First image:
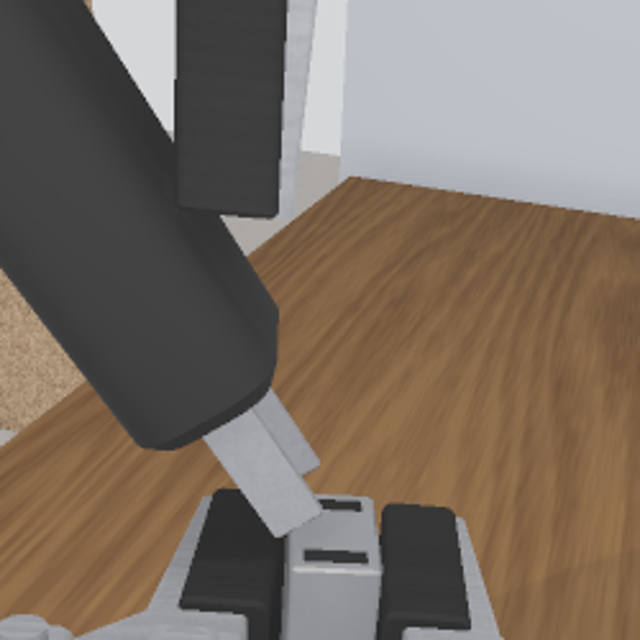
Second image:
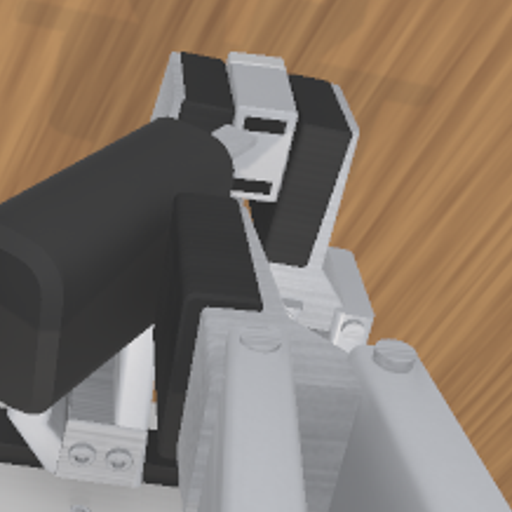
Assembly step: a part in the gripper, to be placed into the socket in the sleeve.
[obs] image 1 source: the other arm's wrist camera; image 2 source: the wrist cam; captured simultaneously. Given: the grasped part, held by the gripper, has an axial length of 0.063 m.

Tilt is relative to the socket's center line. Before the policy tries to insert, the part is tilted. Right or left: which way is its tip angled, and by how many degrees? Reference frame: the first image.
Right, 35 degrees
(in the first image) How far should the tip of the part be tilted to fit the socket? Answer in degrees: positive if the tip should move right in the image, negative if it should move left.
-35°
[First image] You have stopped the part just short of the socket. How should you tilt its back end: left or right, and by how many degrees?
Right, 35°
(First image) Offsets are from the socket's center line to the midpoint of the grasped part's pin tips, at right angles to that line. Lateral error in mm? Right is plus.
-4.3 mm
